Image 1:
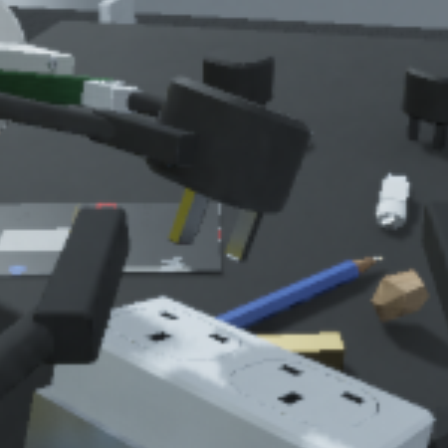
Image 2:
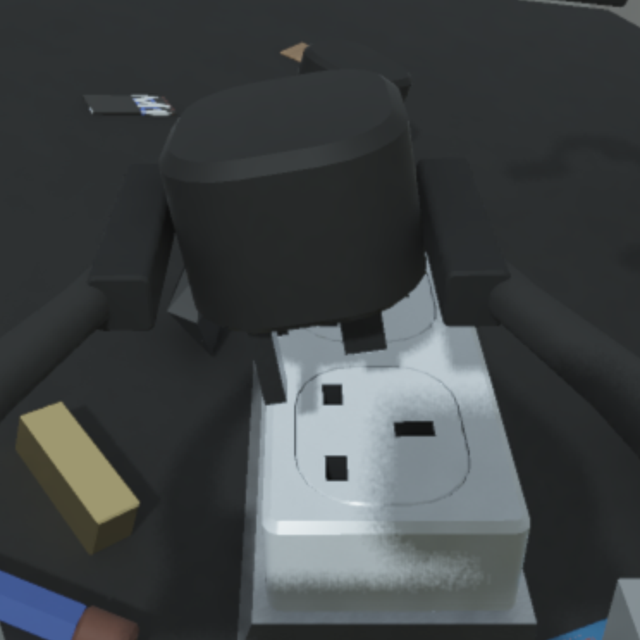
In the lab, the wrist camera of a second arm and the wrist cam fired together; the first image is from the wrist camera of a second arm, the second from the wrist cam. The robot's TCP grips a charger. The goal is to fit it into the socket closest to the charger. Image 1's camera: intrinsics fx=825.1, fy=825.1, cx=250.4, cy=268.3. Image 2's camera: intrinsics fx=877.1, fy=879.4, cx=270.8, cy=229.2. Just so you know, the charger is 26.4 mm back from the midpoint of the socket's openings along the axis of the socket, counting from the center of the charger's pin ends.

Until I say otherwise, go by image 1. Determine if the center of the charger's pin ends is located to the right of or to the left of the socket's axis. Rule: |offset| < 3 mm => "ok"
ok

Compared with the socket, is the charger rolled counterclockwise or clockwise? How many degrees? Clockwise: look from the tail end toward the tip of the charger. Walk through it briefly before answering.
Across its tip, its midline runs from x=162, y=228 to x=226, y=260
Matched to the socket, that would run from x=162, y=228 to x=226, y=260
So it's rolled about 0°
Final answer: 0 degrees

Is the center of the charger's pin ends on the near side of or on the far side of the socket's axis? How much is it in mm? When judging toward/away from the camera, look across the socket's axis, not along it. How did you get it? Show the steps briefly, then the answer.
Image 1: tip at x=193, y=244, socket at x=174, y=332
Image 2: tip at x=327, y=354, socket at x=378, y=429
Let g be the gap along the axis, d the offset away from image 1's camera, and s the offset to the right in image 1
s ≈ 1.2 mm
In image 1 it looks 29.4 mm out along the axis: 0.93 g + 0.36 d = 29.4
In image 2 it looks 13.3 mm out along the axis: 0.72 g - 0.48 d + 0.51 s = 13.3
Solving: g = 26.5 mm, d = 13.3 mm
Final answer: 13.3 mm to the far side

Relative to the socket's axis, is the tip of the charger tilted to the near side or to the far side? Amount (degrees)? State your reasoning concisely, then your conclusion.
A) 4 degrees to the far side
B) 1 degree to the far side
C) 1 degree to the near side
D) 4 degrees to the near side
If it were straight, the charger would be seen about 75° from end-on
It's seen about 79° from end-on
Its tail end leans 79 - 75 = 4° to the far side, so its tip points to the near side
Final answer: D

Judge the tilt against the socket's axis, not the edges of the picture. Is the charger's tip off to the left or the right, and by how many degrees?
The left, 10°

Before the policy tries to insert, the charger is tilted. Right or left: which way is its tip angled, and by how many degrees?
Left, 10 degrees
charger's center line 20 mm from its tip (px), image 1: x=214, y=186
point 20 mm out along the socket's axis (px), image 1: x=184, y=273
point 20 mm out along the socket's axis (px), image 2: x=382, y=356
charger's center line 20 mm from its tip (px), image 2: x=309, y=263
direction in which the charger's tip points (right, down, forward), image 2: [0.19, 0.89, 0.42]
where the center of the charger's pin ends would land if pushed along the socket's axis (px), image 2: x=326, y=453
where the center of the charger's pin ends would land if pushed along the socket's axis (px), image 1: x=180, y=318

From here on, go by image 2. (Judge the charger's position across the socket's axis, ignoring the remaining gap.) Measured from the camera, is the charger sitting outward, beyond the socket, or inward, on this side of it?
Inward

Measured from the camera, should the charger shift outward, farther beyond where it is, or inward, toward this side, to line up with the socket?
Outward
